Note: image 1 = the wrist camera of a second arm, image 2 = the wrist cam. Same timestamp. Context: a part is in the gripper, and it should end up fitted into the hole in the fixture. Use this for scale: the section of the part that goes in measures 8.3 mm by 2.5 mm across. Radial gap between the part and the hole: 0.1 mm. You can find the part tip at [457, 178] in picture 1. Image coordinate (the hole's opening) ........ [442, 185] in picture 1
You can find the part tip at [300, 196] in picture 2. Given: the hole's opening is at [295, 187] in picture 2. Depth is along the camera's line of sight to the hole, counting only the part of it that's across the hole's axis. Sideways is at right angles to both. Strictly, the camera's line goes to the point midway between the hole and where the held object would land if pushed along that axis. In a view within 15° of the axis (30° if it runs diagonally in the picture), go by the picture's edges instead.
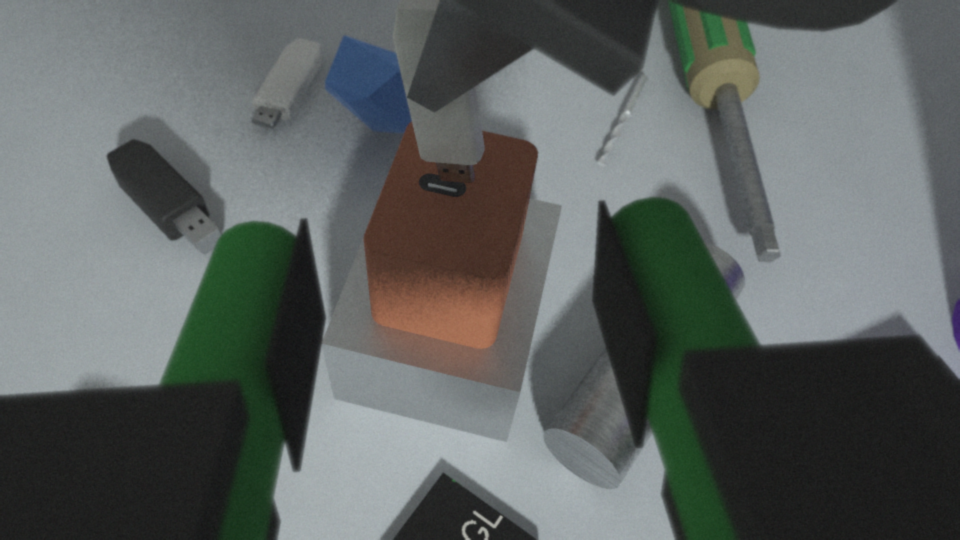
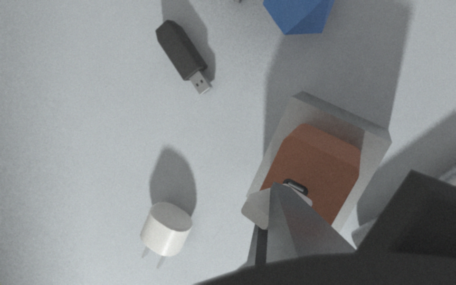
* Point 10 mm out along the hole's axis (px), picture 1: [443, 155]
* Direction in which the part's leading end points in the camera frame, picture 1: [0.12, 0.66, 0.74]
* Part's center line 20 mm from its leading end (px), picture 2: [282, 203]
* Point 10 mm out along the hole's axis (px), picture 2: [290, 196]
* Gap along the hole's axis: 4 mm
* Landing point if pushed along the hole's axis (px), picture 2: [302, 192]
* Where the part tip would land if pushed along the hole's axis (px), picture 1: [456, 189]
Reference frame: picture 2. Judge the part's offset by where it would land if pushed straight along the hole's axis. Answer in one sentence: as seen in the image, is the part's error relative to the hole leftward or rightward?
Its error is rightward.
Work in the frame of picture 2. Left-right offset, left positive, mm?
-3 mm
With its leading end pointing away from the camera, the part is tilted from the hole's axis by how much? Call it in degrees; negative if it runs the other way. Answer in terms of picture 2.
6
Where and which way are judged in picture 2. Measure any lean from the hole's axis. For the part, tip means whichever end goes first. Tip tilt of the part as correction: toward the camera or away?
As correction, the tip should be tilted 6° toward the camera.
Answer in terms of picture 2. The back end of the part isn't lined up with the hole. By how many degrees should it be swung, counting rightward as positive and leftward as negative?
+13°
